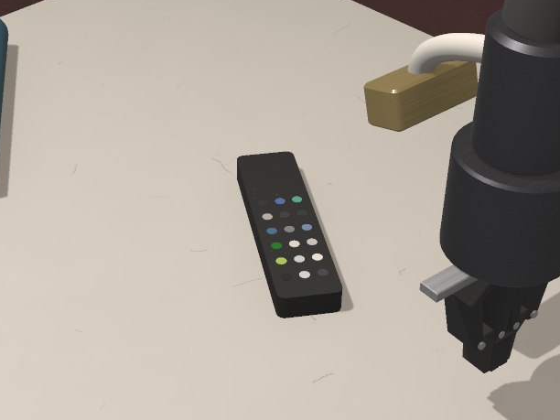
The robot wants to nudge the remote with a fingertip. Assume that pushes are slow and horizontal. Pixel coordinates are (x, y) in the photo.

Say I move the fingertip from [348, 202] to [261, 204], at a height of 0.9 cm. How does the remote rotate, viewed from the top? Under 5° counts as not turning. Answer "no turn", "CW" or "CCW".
CCW
